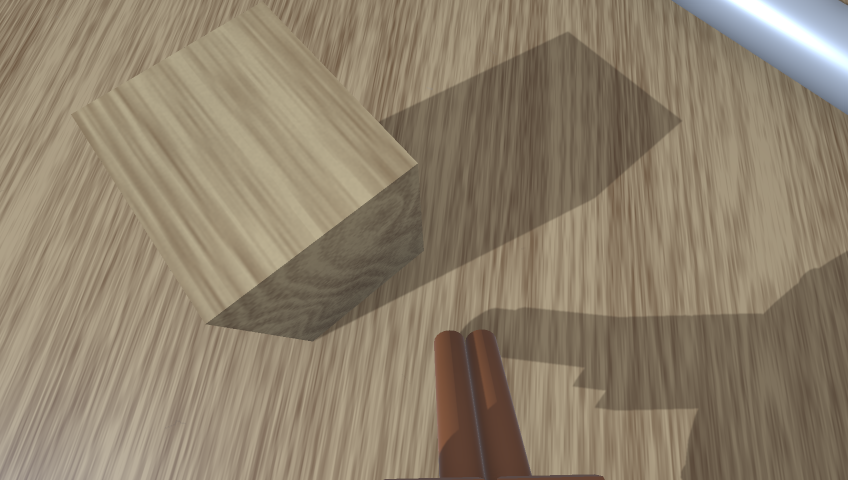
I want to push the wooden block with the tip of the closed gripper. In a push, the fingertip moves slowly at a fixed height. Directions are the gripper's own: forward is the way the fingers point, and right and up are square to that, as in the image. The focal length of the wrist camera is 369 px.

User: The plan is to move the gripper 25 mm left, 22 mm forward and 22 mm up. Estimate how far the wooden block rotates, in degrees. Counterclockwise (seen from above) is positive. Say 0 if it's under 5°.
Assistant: 8
